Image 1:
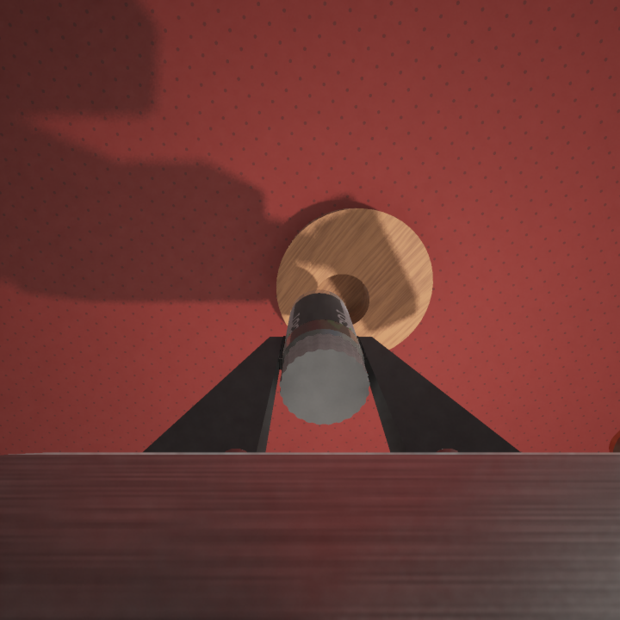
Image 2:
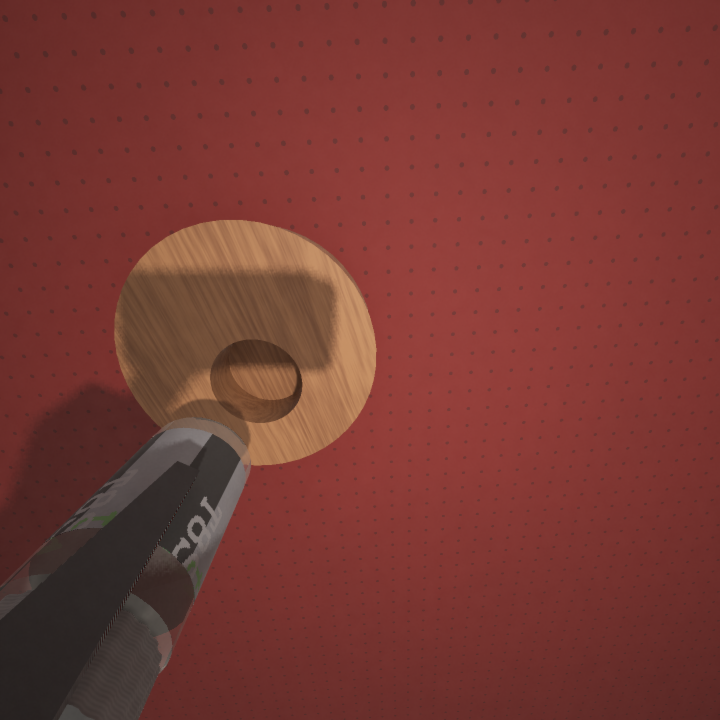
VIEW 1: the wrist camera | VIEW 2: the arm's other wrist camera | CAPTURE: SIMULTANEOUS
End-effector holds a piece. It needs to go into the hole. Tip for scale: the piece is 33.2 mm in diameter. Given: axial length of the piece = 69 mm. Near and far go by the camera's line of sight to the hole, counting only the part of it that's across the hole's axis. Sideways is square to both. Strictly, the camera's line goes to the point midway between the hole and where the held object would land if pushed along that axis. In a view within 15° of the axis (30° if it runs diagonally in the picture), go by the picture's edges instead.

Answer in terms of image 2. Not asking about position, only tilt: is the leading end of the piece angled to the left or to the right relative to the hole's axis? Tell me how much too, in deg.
0°
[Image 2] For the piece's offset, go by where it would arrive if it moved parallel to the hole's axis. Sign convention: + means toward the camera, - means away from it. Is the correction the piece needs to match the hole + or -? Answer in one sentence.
The correction is +.
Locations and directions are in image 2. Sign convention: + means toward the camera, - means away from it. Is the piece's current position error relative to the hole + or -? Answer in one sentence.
The error is -.
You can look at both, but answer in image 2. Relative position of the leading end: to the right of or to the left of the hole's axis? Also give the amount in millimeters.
left, 0.9 mm
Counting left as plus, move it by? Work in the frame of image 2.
-0.9 mm
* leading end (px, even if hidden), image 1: (318,316)
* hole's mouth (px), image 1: (341,301)
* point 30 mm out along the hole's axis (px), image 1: (346,317)
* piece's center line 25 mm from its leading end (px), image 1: (320,334)
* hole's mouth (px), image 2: (256,383)
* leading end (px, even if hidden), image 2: (203,457)
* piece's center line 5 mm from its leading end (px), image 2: (197,466)
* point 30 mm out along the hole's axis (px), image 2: (232,418)
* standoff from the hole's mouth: 33.3 mm
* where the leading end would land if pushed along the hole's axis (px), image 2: (235,410)
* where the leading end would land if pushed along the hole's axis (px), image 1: (317,298)
